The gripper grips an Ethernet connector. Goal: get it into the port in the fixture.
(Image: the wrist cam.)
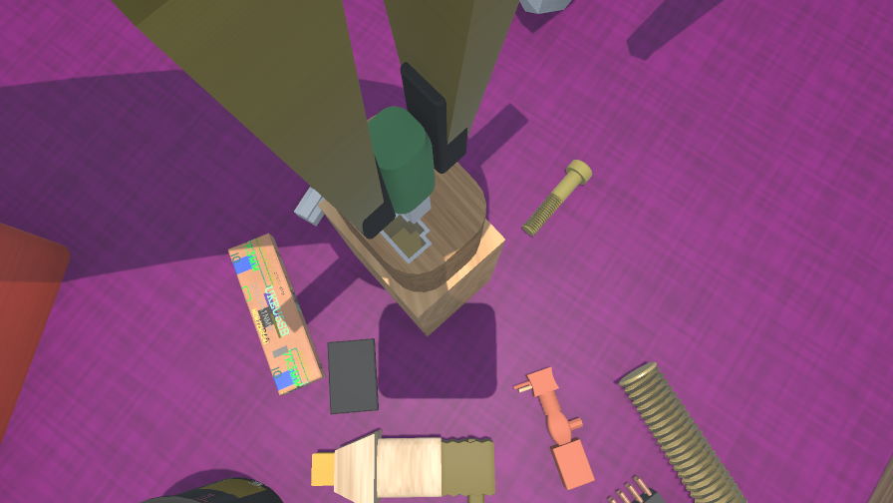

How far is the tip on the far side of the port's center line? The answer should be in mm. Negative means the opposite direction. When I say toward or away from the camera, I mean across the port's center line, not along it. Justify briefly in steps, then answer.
Tip at (408, 202), port at (404, 236)
Gap along the axis ≈ 11.4 mm
Pushed straight in, it lands at (410, 213)
Its miss has a component of 20.3 px away from the camera
Scale that way ≈ 3.27 px/mm
Offset = 20.3 / 3.27 = 6.2 mm
=> 6.2
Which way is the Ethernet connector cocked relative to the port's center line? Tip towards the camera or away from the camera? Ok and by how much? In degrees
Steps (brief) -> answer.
If it were straight, the Ethernet connector would be seen about 18° from end-on
It's seen about 18° from end-on
Its rear end leans 18 - 18 = 0°
=> 0 deg
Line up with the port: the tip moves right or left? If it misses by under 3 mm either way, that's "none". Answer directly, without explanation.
left
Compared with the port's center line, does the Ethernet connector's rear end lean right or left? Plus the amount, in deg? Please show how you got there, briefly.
Tip at (408, 202)
30 mm back along its center line: (398, 162)
If it were straight, that would be at (398, 162)
The difference has a component of 0.7 px left
At about 4.4 px/mm, that's 0.7 / 4.4 = 0.2 mm
Its rear end leans asin(0.2 / 30) = 0° that way
=> 0 deg
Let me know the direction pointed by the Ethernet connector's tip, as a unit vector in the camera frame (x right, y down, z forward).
[0.01, 0.21, 0.98]
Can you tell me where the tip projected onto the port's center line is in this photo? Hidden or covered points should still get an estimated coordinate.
(401, 226)
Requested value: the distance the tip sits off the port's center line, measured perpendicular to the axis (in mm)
7.2 mm
